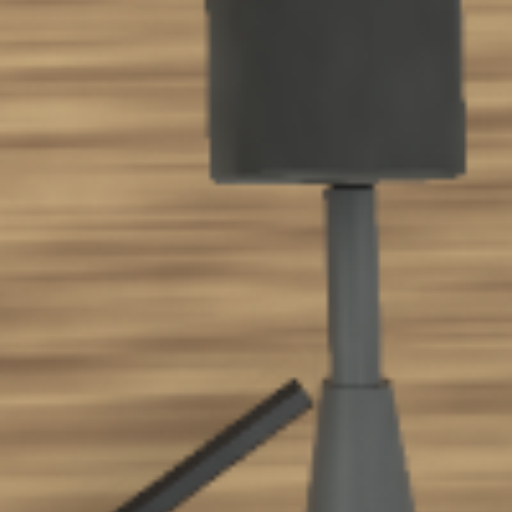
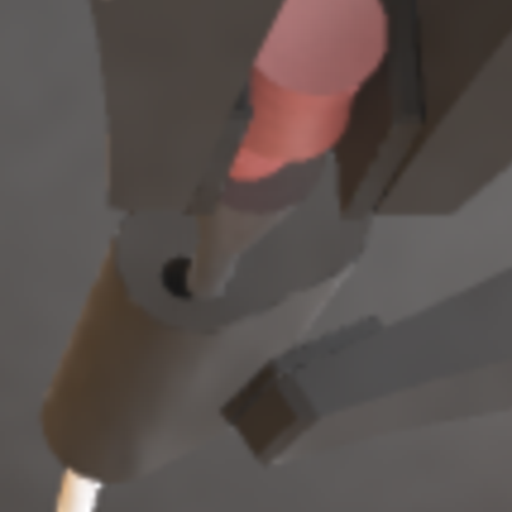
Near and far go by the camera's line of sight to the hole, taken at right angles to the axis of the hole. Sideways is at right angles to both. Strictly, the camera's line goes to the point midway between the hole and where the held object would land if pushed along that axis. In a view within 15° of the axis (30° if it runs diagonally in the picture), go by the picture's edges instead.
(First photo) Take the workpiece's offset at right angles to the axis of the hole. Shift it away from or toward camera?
Away
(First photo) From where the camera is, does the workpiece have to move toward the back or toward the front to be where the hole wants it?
back
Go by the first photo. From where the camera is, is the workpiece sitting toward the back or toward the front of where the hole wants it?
front
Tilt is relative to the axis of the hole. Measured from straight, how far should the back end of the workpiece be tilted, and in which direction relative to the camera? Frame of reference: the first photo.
8°, toward the camera
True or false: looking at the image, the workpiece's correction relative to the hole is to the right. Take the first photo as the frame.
False
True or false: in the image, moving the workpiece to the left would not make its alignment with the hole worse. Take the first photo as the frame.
True
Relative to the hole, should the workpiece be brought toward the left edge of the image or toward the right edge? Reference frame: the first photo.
It should be brought toward the left edge.
